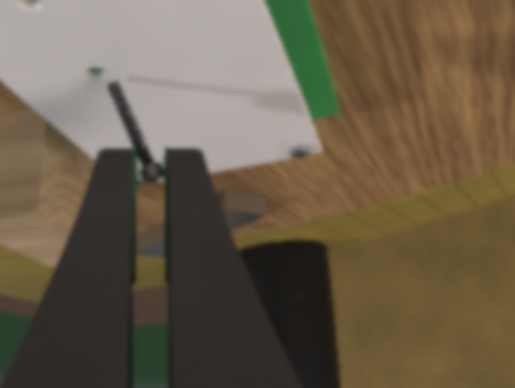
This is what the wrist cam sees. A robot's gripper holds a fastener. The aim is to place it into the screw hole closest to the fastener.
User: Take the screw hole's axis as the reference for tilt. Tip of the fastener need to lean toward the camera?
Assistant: No
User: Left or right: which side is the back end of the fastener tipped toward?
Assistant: Right
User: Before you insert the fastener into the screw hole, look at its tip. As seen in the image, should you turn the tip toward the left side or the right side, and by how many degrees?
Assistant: The right side, 24 degrees
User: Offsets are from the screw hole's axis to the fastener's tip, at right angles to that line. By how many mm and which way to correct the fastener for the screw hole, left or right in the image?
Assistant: 3.6 mm left
